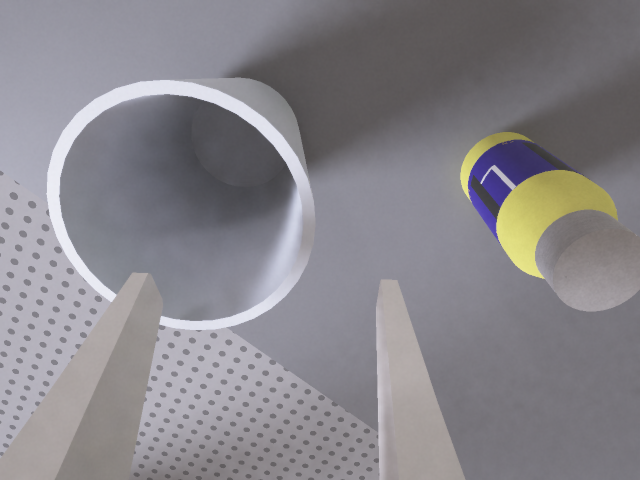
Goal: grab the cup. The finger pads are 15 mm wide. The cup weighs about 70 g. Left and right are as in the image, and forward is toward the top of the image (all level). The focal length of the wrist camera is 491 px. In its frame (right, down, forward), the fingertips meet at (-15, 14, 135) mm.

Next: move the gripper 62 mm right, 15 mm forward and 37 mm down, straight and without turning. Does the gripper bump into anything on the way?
Yes.

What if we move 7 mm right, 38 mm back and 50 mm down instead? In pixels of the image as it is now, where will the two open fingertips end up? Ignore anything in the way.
(230, 306) and (382, 310)

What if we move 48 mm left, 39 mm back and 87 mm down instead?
(128, 262) and (257, 265)

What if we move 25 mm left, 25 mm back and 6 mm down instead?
(93, 345) and (290, 351)

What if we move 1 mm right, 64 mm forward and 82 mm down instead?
(208, 25) and (372, 27)
